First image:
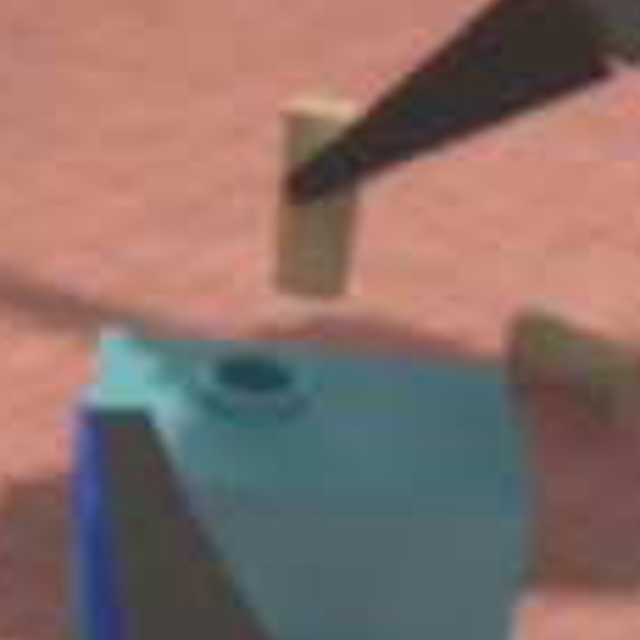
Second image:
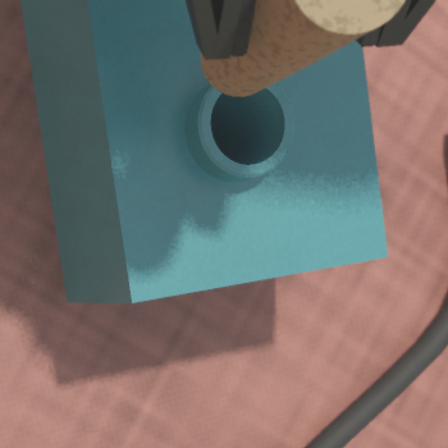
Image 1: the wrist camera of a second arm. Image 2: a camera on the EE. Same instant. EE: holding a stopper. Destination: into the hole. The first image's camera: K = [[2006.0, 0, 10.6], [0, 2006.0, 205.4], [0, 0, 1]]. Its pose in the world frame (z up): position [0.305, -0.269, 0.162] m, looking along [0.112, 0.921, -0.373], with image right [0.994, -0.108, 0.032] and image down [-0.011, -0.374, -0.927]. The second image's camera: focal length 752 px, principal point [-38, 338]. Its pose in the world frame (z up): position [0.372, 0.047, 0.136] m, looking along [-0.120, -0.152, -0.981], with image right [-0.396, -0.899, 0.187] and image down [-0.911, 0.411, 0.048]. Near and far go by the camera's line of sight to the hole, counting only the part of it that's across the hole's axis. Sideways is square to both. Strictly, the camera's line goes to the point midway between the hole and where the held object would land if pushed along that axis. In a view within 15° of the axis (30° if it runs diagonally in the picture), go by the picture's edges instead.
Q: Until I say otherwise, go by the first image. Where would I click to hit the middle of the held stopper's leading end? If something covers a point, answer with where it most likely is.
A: [309, 291]
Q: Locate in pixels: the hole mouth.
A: [252, 375]
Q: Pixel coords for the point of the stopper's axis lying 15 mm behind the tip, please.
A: [320, 189]
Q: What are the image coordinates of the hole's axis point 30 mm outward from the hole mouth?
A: [269, 178]
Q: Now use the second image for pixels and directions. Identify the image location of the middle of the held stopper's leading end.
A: [239, 56]
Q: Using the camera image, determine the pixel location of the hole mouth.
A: [248, 123]
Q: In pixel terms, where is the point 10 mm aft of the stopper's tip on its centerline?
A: [273, 30]
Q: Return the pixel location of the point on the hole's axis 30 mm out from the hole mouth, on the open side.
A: [405, 58]
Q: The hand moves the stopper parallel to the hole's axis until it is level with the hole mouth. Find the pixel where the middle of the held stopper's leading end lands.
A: [198, 80]
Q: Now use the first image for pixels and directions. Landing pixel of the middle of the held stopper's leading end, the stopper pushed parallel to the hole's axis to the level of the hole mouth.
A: [302, 358]
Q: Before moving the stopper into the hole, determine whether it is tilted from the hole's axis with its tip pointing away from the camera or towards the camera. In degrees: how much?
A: 9° towards
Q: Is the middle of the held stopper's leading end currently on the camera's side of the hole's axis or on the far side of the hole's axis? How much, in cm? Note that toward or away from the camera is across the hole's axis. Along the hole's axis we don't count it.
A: 0.70 cm to the far side
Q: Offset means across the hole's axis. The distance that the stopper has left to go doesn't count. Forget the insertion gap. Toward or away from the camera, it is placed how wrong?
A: Too far away from the camera
